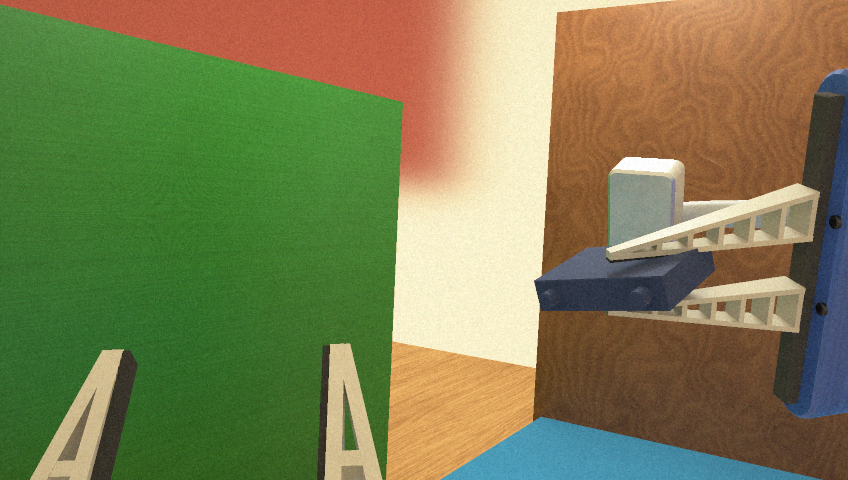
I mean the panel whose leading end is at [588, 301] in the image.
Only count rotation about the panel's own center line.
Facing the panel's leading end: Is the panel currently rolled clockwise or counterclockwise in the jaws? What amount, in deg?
Counterclockwise, 16°

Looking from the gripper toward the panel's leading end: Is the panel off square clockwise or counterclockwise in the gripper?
Clockwise

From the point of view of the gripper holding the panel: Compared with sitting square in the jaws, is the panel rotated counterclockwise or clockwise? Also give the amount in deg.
Clockwise, 16°
